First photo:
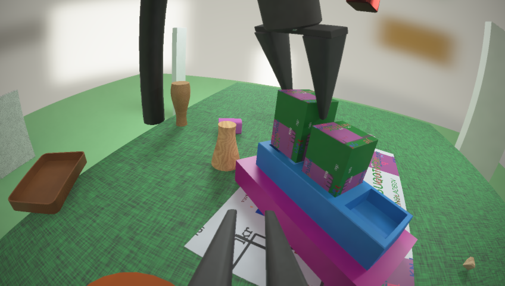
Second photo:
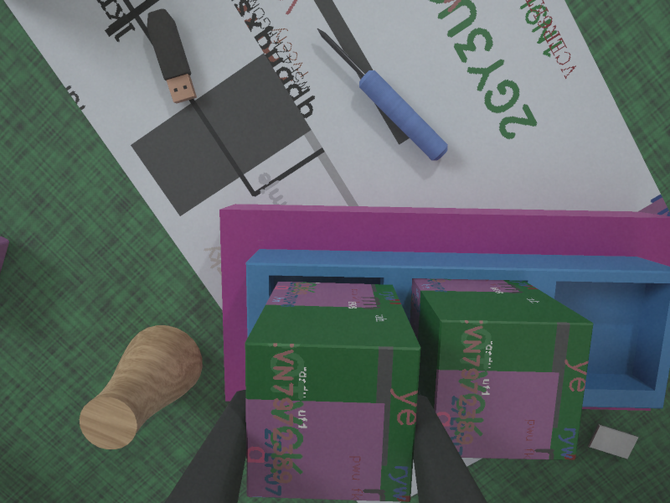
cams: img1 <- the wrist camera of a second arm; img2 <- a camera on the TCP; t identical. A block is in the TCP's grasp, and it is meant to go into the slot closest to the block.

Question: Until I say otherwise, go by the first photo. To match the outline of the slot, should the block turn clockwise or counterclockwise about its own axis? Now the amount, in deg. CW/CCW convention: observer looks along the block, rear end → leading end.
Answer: Counterclockwise, 1 degree
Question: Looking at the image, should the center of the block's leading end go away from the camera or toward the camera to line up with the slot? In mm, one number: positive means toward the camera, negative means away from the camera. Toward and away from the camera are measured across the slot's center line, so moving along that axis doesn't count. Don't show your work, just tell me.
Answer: -3.5
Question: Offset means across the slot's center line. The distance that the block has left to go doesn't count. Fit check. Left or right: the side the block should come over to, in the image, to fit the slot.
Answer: Left
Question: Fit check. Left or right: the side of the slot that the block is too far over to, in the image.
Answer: Right
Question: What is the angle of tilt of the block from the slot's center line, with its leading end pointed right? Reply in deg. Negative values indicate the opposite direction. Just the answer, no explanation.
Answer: 0
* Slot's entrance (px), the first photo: (296,150)
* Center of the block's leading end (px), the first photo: (298,149)
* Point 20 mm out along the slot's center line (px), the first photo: (299,135)
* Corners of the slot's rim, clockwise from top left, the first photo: (268,144), (298,138), (324,155), (293,164)
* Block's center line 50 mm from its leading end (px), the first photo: (305,110)
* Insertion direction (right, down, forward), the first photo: [-0.09, 0.88, 0.46]
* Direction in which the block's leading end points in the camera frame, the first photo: [-0.09, 0.88, 0.46]
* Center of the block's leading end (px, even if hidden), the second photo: (333,336)
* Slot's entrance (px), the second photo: (325,331)
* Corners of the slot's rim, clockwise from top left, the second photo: (268,275), (383,277), (379,384), (269,382)
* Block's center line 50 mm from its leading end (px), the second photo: (331,394)
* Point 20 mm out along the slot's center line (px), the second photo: (323,349)
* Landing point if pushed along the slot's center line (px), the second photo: (333,334)
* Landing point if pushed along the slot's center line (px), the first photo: (297,151)
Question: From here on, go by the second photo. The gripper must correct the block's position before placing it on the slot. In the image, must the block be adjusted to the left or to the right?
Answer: To the left
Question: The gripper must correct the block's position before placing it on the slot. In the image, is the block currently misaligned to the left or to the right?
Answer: To the right
